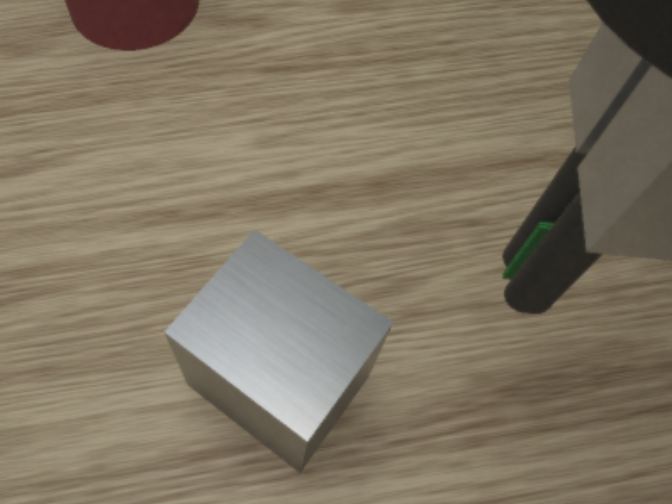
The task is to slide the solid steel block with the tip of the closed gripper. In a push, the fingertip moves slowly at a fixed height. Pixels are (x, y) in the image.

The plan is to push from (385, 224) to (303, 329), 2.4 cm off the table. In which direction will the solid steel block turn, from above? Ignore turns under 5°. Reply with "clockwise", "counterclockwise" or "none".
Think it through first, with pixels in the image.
In the image, it goes mostly down.
The center of mass is at (278, 357).
The push's line passes through the center of mass.
Pushing down, through the center of mass, slides it with almost no turn.
Answer: none
